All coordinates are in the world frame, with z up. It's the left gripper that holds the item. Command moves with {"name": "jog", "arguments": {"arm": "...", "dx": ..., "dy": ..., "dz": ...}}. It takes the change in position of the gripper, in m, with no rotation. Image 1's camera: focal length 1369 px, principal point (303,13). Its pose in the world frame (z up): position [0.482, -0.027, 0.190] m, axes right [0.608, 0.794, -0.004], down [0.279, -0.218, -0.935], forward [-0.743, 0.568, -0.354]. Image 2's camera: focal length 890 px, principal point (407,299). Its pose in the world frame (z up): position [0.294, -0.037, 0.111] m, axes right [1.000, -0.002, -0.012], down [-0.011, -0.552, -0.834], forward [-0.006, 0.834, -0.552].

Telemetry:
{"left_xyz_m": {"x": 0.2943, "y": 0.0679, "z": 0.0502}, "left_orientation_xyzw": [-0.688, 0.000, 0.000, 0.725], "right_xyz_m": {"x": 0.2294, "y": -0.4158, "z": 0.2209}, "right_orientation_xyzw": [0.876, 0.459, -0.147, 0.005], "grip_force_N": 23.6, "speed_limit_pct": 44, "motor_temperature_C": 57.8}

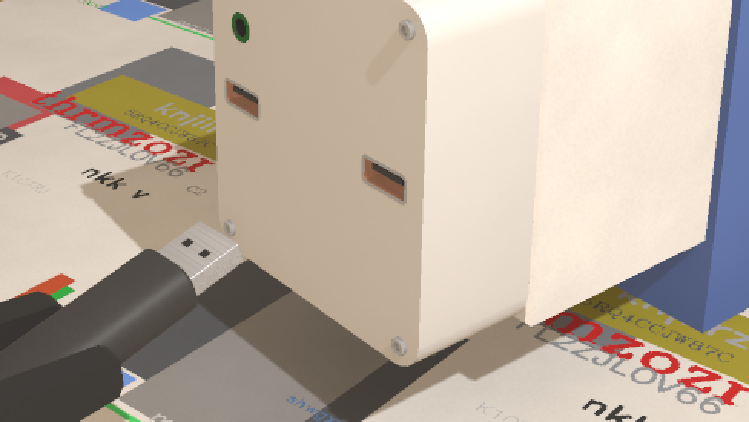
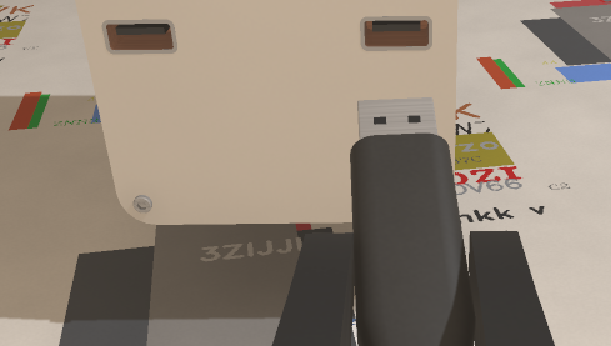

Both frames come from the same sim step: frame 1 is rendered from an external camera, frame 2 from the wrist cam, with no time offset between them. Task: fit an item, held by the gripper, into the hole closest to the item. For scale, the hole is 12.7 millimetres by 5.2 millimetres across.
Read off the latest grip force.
23.6 N
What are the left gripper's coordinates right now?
{"x": 0.2943, "y": 0.0679, "z": 0.0502}
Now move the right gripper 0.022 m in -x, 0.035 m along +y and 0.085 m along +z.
{"name": "jog", "arguments": {"arm": "right", "dx": -0.0220, "dy": 0.0350, "dz": 0.0850}}
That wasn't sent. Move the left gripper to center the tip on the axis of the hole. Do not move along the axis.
{"name": "jog", "arguments": {"arm": "left", "dx": -0.0002, "dy": 0.0000, "dz": -0.0001}}
